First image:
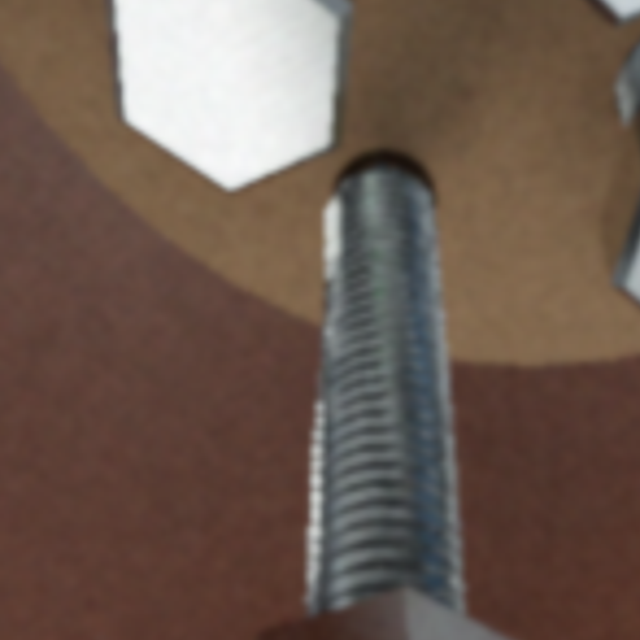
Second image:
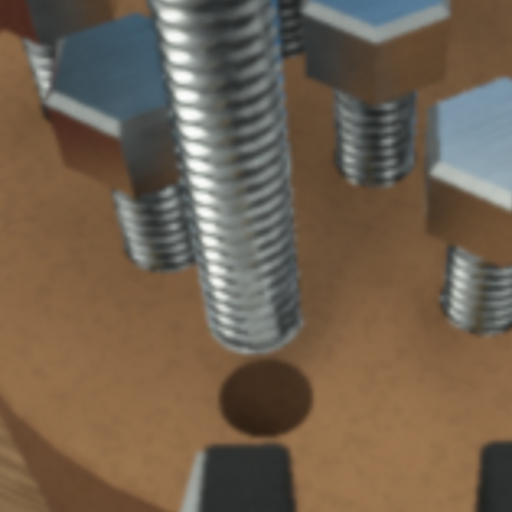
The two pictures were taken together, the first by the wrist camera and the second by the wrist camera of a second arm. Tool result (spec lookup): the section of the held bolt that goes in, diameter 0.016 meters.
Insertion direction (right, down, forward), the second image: [-0.03, 0.48, 0.88]
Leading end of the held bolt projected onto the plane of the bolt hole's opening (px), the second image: (262, 371)
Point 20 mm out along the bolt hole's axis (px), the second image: (256, 329)
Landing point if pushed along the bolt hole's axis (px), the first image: (381, 164)
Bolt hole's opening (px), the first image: (384, 201)
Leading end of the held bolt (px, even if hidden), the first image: (382, 218)

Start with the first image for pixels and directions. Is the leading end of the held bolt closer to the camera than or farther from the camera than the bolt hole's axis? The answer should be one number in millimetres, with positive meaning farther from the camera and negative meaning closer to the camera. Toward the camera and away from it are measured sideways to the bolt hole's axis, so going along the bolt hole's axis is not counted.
-6
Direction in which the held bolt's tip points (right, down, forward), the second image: [-0.02, 0.53, 0.85]
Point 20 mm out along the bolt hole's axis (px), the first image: (384, 277)
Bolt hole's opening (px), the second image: (266, 397)
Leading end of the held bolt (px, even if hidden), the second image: (255, 321)
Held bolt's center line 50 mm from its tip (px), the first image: (384, 439)
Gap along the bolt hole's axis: 15 mm
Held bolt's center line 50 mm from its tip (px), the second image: (222, 71)

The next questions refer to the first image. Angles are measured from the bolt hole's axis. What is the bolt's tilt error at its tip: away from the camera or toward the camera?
The tip is off by 3° away from the camera.

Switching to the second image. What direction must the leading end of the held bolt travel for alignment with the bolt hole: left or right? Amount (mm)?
0 mm
